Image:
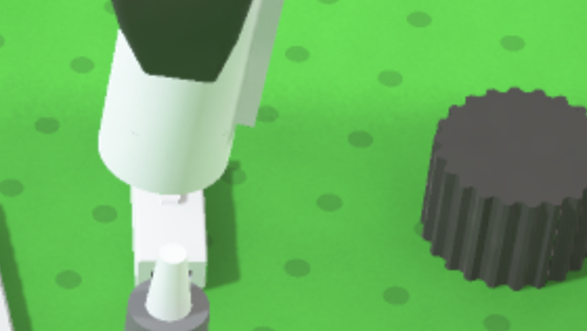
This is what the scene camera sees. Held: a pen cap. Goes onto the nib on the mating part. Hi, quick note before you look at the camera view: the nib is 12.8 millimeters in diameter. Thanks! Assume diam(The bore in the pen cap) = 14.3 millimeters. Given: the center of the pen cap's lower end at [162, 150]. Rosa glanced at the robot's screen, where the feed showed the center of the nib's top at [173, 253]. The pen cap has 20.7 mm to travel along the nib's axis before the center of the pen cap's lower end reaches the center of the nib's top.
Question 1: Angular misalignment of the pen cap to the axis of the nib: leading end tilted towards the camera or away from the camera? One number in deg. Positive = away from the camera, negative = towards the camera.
1
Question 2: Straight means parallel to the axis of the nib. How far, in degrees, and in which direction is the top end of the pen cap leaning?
5° to the right
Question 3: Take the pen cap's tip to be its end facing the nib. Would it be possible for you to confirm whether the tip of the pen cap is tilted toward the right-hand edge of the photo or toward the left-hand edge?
It is tilted toward the left-hand edge.
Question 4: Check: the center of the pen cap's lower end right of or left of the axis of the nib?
Left
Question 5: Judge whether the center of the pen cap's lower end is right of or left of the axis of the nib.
Left
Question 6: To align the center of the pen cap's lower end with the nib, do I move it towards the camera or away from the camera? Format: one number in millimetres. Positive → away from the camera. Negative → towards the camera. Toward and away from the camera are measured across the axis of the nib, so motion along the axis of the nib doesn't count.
1.8
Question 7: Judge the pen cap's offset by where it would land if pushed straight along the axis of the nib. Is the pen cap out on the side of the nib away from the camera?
No
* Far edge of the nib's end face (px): [173, 243]
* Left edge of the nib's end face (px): [159, 252]
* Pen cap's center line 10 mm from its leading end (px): [174, 94]
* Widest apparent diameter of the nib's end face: 28 px
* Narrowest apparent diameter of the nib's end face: 19 px
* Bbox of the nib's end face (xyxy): [159, 243, 186, 263]
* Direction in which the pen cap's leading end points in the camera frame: [-0.06, 0.62, 0.78]
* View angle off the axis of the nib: 46 degrees
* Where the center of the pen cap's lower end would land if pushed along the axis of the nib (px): [154, 261]
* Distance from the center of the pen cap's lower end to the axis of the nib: 3.1 mm
